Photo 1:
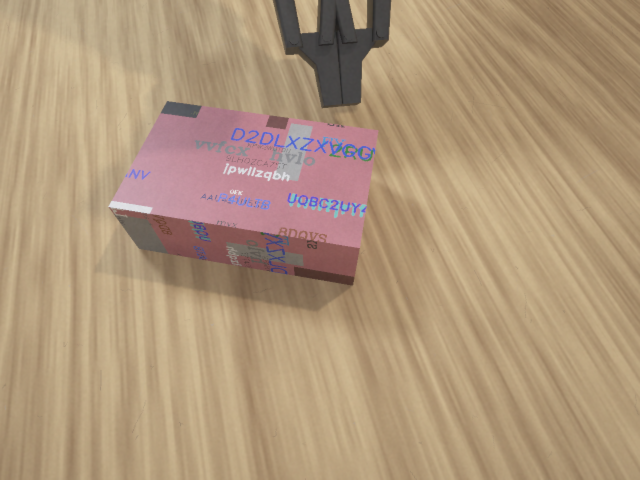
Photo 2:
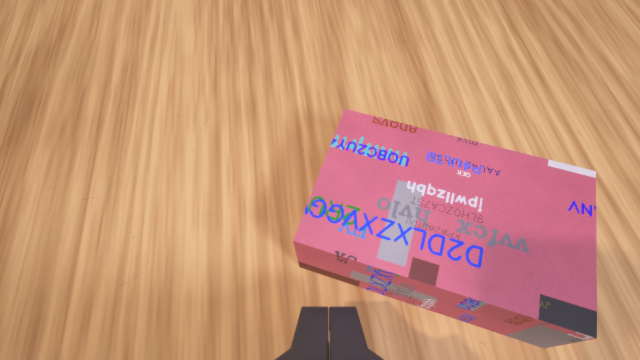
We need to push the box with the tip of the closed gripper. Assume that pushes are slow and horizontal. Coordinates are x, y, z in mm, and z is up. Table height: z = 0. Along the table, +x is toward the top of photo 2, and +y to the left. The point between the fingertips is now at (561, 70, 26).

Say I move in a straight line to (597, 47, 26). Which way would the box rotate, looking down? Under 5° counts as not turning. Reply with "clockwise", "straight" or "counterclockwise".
clockwise

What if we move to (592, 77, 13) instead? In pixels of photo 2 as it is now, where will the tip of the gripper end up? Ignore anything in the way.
(310, 245)

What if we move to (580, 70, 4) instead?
(327, 278)
